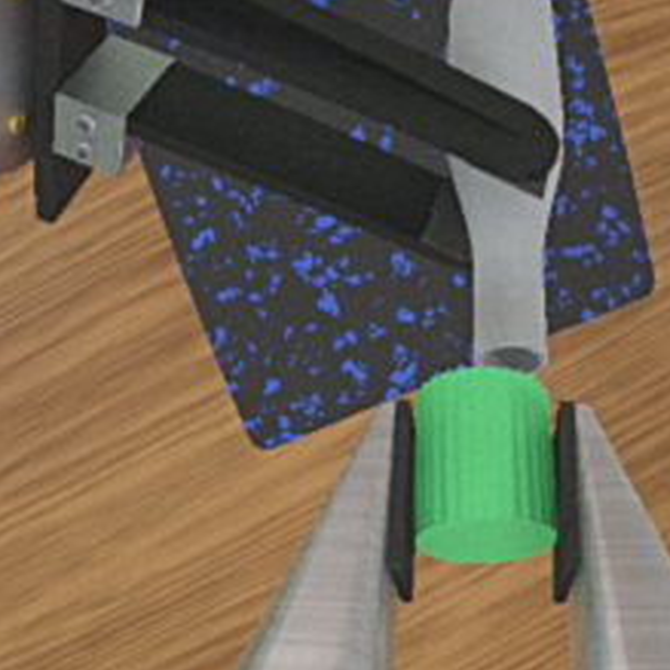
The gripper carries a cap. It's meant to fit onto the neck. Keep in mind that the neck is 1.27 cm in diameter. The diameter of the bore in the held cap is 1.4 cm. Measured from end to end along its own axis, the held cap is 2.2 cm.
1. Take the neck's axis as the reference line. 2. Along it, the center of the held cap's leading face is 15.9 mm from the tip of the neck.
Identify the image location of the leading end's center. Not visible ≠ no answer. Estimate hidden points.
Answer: [481, 400]
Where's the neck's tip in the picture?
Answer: [510, 362]
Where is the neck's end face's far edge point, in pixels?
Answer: [510, 380]
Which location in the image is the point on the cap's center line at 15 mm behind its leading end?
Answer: [484, 495]
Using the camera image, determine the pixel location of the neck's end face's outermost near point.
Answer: [511, 343]
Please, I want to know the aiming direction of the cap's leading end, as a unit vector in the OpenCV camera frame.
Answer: [-0.03, -0.89, 0.46]
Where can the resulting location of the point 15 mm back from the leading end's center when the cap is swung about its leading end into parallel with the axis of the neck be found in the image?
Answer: [481, 495]
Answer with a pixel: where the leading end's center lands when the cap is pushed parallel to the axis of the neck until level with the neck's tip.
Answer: [480, 311]
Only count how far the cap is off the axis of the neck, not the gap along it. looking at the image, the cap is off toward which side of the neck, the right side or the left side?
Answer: the left side
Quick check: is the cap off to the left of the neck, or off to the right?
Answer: It's off to the left.
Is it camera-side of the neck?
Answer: Yes.
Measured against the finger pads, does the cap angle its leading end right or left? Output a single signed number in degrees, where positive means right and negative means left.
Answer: -2.6
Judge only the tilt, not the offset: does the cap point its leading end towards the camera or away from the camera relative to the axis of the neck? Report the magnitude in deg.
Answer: 0.1° towards
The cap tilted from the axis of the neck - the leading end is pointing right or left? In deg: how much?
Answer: 1.7° left
